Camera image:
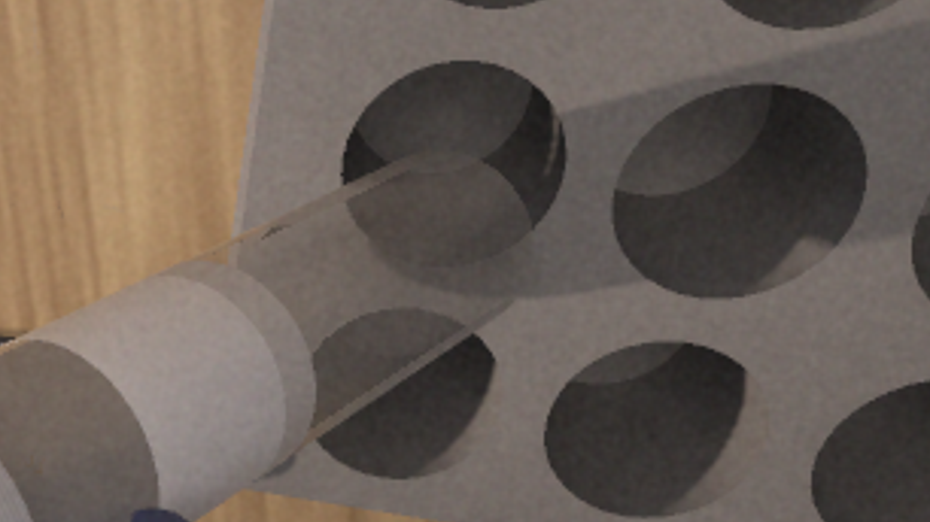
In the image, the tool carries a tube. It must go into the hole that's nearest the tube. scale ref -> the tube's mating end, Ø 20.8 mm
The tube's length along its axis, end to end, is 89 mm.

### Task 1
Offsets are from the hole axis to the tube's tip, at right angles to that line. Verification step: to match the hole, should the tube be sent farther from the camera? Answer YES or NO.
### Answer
NO

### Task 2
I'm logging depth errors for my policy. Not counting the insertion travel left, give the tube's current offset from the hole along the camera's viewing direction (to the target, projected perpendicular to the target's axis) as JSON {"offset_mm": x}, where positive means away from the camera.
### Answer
{"offset_mm": 6.9}

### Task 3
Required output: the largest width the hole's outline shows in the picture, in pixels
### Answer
230 px

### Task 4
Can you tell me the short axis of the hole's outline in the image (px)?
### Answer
200 px

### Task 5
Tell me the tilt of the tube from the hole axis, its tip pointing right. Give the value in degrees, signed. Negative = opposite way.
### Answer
+28

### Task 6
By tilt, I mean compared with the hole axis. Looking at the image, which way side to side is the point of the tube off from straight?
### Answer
Right

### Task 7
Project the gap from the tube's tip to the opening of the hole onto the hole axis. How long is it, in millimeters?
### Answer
4.6 mm

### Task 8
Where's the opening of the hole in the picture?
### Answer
x=450, y=167

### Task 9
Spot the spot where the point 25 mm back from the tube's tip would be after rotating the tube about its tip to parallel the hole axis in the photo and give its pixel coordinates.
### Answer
x=453, y=324

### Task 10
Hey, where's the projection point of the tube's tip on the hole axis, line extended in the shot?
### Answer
x=452, y=179

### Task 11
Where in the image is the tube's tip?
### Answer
x=444, y=240

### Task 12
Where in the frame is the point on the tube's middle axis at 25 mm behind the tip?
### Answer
x=326, y=307
